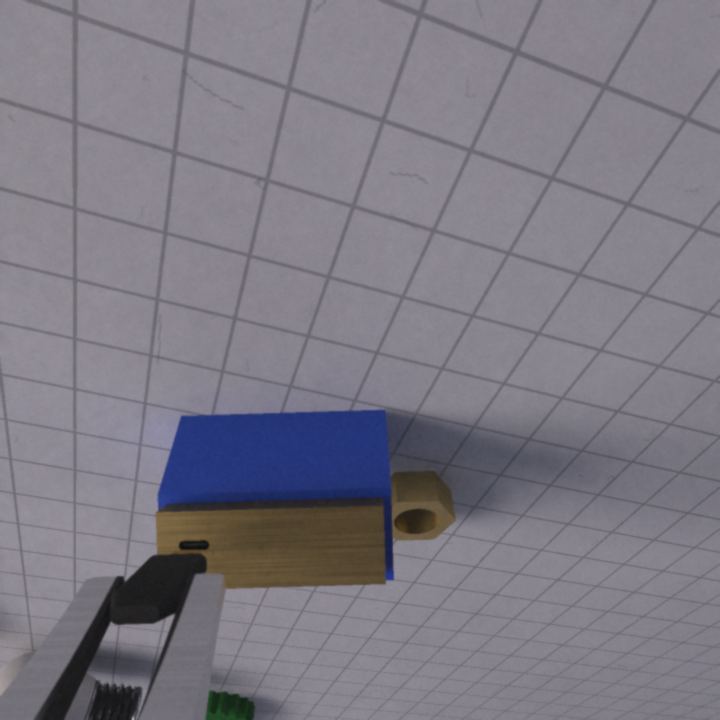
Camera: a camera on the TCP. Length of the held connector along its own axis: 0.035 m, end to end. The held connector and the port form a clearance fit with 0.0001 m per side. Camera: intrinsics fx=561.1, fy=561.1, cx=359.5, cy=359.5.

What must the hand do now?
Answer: It's lined up and straight, so guide it straight in.
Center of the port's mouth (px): (194, 545)
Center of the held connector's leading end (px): (186, 554)
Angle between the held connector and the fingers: 23°
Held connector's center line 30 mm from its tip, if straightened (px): (143, 605)
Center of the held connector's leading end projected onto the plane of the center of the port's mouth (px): (194, 545)
